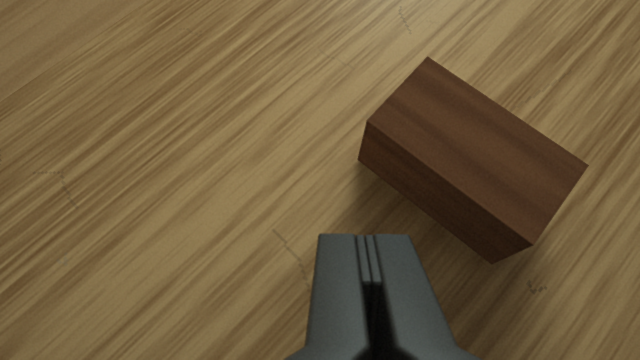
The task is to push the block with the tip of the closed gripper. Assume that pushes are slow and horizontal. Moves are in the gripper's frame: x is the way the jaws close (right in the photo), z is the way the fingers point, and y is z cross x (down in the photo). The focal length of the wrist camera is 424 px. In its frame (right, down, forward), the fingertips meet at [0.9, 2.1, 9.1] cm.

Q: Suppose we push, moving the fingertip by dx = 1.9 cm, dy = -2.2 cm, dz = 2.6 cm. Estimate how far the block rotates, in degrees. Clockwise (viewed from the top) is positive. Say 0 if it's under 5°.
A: 41

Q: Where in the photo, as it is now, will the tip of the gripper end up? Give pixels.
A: [435, 139]

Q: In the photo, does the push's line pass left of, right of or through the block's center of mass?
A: Left of it
